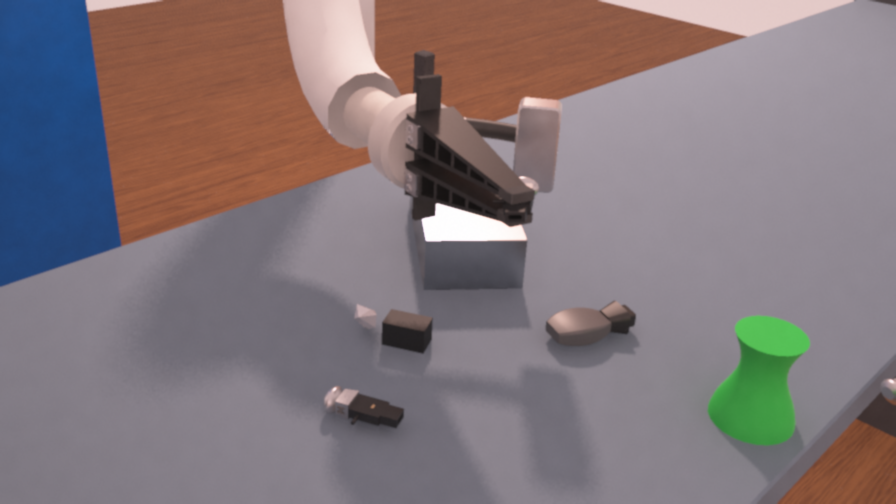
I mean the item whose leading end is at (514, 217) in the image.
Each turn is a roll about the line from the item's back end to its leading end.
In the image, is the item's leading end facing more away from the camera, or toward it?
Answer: Toward

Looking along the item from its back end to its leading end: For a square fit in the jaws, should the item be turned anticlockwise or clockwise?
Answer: Anticlockwise
